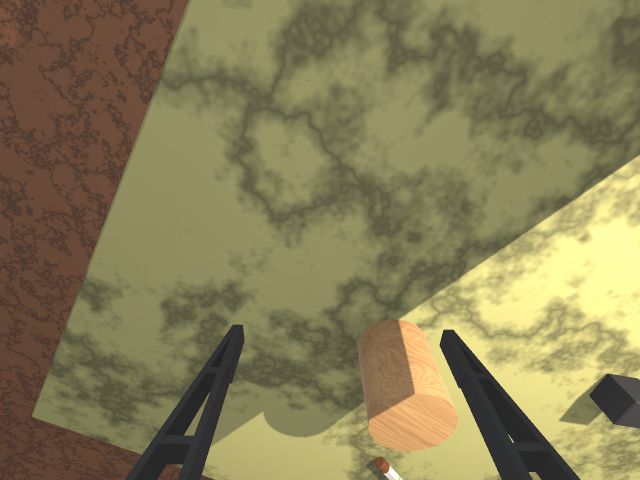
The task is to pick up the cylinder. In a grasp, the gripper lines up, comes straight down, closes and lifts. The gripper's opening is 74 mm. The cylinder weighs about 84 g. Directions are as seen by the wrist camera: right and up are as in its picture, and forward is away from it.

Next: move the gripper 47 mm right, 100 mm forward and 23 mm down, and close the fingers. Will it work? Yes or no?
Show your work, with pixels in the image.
Open fingertips: [347, 322] and [453, 325]
Their height above the table: 13 mm
Way in: clear.
Between the pads: nothing. They close 4 mm to the side of it.
Answer: No

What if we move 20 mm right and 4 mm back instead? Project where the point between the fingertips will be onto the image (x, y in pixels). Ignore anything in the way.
[399, 338]

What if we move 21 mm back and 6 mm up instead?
[347, 336]
